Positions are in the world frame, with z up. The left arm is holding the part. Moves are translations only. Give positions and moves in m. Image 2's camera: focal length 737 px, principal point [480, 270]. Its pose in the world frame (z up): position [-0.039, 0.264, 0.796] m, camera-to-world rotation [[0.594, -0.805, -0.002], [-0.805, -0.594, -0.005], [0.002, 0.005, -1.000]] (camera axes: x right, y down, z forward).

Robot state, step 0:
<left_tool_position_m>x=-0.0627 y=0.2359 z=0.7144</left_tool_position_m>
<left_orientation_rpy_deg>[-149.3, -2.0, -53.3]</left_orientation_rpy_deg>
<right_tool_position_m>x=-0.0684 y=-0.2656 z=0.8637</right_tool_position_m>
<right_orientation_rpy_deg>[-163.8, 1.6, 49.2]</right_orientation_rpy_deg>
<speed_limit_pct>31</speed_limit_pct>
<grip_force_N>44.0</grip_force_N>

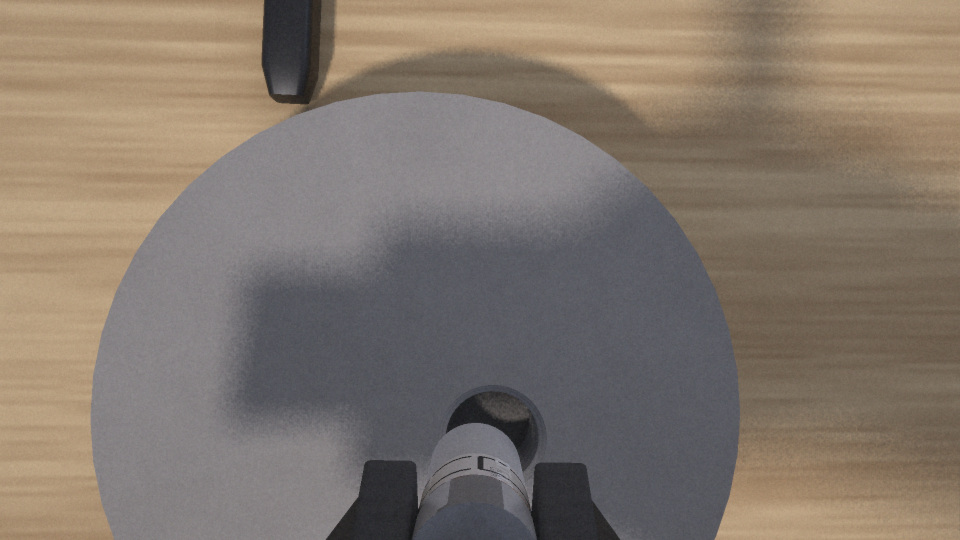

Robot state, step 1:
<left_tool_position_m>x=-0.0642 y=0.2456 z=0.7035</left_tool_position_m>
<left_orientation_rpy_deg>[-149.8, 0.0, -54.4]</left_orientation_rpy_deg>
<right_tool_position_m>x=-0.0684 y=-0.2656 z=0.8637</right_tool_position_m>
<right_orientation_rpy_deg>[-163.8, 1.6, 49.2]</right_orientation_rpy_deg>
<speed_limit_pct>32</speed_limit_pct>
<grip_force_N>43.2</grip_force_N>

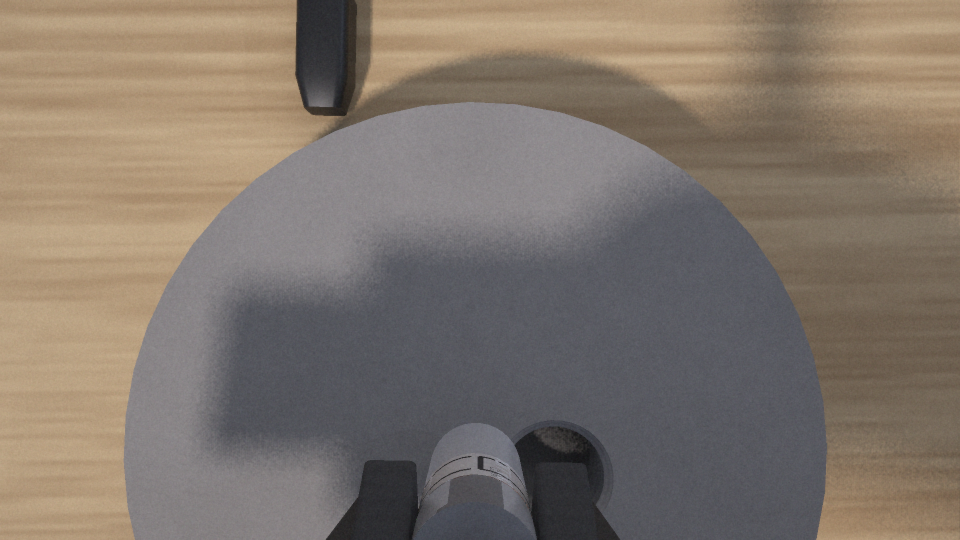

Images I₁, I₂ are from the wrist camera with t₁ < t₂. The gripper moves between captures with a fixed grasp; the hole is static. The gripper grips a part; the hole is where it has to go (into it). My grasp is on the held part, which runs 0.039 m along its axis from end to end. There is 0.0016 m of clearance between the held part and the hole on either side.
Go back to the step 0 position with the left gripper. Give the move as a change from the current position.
x=0.0015 y=-0.0097 z=0.0109
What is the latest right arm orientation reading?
[-163.8, 1.6, 49.2]
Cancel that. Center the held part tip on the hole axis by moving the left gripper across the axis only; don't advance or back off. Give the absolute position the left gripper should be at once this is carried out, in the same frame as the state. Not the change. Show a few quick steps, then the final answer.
Now at x=-0.0642 y=0.2456 z=0.7035
Move by x=0.0043 y=-0.0132 z=0.0000
x: -0.0642 + 0.0043 = -0.0599
y: 0.2456 - 0.0132 = 0.2324
z: 0.7035 + 0.0000 = 0.7035
So: x=-0.0599 y=0.2324 z=0.7035
